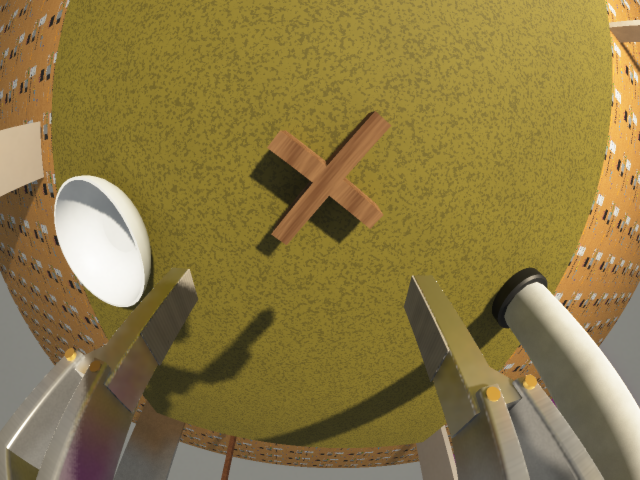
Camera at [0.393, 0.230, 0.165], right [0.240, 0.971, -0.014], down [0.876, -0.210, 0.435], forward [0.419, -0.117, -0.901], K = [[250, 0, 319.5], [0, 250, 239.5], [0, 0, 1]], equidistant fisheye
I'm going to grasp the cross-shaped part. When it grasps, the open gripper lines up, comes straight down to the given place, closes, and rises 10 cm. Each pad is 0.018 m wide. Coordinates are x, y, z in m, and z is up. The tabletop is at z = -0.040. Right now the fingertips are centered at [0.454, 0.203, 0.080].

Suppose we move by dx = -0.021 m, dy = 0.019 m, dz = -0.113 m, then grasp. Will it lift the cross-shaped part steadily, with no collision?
Yes.

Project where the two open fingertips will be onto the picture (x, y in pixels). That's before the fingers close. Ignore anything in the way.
[266, 178] and [386, 181]

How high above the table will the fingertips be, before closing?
0.007 m

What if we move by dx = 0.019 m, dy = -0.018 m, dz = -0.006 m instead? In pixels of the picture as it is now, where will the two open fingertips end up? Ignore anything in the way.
[189, 309] and [370, 319]

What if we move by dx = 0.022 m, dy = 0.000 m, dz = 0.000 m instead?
[214, 319] and [408, 324]

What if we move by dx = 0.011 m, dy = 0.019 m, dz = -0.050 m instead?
[260, 246] and [414, 250]

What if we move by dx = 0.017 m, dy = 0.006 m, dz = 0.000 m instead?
[218, 310] and [419, 314]

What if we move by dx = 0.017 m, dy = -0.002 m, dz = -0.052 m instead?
[235, 261] and [383, 264]

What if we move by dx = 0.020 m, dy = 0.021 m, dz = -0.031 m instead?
[261, 276] and [428, 278]

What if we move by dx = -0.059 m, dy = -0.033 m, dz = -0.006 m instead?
[107, 187] and [299, 175]

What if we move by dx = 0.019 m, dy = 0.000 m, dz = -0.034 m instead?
[231, 277] and [393, 281]
